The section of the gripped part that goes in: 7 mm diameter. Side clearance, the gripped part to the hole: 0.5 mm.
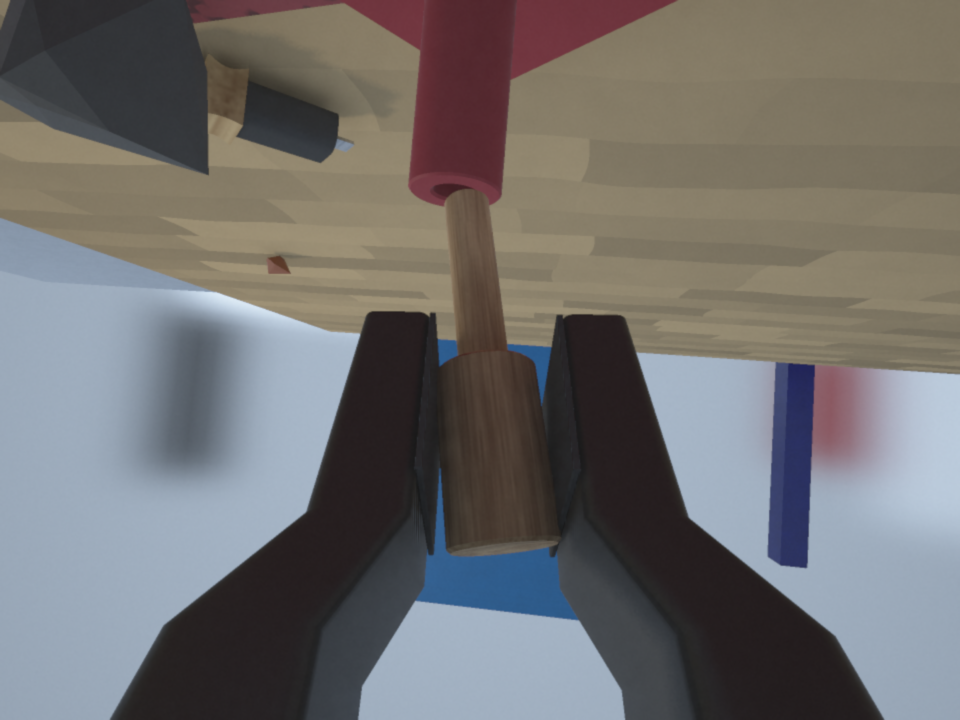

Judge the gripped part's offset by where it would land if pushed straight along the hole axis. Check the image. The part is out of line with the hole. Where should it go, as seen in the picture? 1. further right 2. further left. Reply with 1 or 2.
2

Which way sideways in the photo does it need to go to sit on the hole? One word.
left

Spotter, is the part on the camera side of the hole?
Yes

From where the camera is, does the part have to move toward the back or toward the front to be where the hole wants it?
back

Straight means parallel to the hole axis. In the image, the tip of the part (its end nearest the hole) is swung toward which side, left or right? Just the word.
left

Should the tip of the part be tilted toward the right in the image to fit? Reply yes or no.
yes

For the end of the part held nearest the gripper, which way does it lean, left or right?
right

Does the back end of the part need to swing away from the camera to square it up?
Yes
